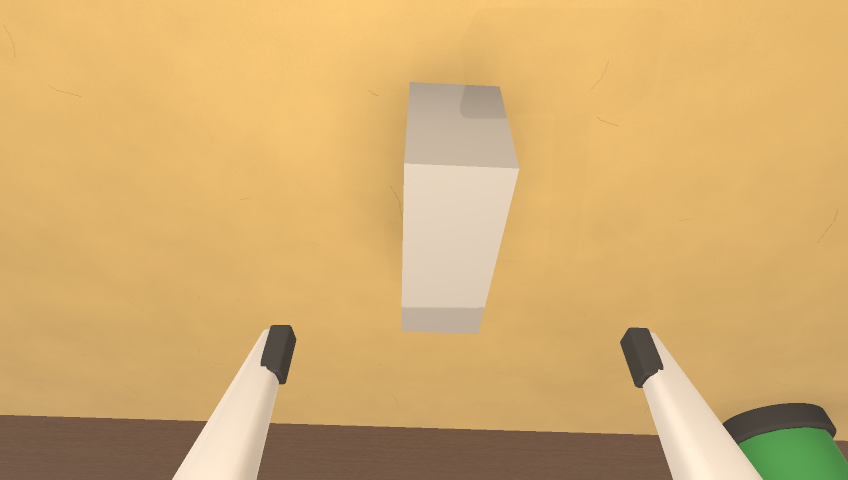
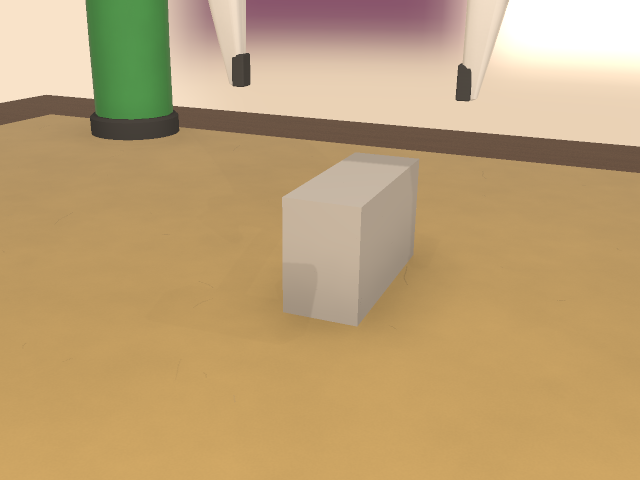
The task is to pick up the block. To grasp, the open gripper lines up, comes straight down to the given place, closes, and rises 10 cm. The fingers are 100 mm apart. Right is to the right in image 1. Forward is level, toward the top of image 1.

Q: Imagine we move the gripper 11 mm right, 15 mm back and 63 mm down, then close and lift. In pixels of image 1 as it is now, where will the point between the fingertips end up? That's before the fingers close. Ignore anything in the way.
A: (475, 225)

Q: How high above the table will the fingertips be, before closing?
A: 38 mm

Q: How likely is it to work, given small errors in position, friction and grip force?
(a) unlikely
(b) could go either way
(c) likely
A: c

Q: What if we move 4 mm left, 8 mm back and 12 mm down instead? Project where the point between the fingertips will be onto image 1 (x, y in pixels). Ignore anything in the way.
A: (444, 315)

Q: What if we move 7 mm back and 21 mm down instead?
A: (454, 291)

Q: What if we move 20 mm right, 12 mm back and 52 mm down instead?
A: (499, 240)

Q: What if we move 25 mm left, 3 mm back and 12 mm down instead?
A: (379, 305)

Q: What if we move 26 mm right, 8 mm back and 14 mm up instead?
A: (547, 391)

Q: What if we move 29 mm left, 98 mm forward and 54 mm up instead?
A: (100, 210)

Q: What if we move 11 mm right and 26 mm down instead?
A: (486, 269)

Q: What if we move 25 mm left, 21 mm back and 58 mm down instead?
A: (391, 243)
